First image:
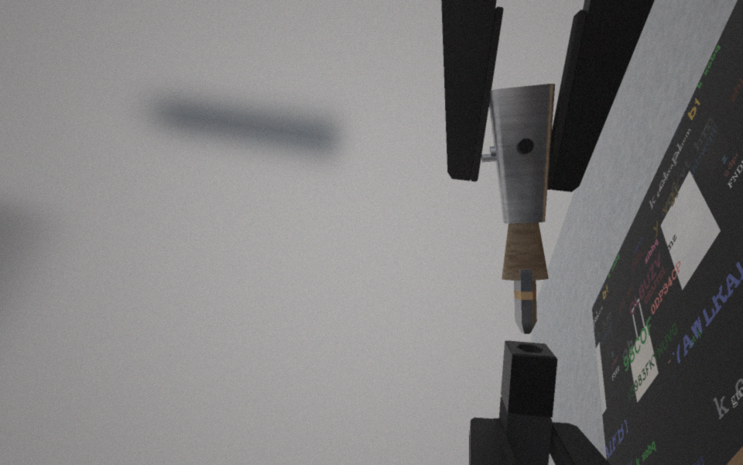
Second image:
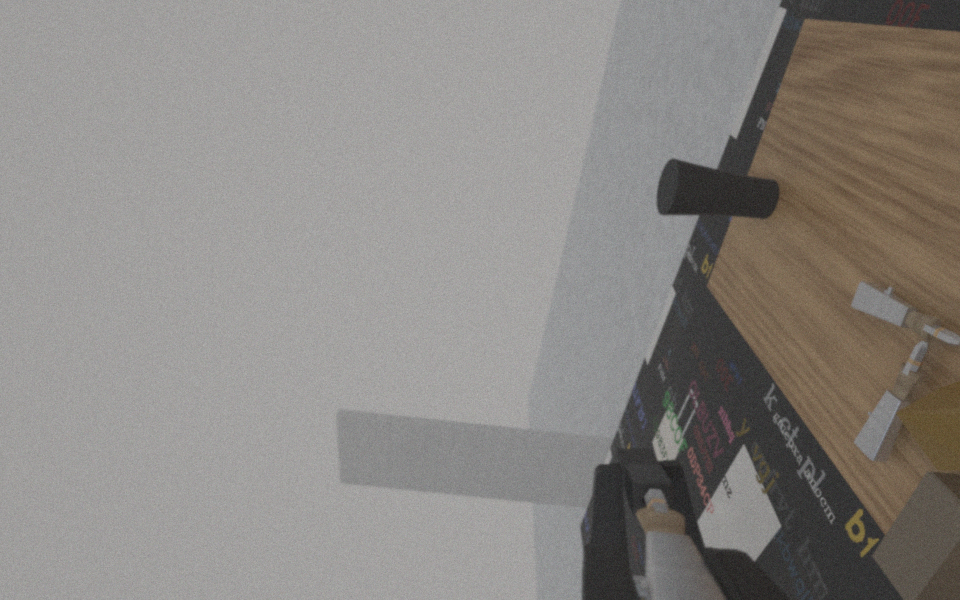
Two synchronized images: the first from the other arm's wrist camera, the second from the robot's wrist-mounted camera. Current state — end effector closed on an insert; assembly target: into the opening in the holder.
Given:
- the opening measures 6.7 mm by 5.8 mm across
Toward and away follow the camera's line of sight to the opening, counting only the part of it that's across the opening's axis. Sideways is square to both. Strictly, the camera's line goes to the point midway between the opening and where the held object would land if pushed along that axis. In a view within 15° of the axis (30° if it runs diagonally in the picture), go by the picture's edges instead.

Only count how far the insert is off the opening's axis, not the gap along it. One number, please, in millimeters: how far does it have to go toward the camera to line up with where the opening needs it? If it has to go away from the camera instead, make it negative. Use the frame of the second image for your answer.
-3.4 mm
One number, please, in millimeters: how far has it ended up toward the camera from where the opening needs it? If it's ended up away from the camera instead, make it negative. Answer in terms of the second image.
+3.4 mm
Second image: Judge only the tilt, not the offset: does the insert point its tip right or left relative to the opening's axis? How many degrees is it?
5.0° right
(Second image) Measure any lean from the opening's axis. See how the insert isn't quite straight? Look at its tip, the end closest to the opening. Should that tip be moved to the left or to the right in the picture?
Left
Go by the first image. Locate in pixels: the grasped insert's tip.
[526, 332]
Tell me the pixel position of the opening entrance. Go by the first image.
[529, 348]
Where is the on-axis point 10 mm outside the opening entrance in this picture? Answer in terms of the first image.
[532, 311]
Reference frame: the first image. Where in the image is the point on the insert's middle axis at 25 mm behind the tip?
[523, 242]
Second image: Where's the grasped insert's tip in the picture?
[653, 493]
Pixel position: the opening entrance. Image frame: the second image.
[653, 500]
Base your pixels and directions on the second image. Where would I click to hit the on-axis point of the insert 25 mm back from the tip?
[665, 534]
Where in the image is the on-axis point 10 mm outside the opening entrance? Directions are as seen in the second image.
[660, 515]
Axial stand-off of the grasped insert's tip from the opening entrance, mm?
3.1 mm
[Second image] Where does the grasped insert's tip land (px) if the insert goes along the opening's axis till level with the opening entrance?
[651, 489]
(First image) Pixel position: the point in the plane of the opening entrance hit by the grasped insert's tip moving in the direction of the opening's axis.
[525, 343]
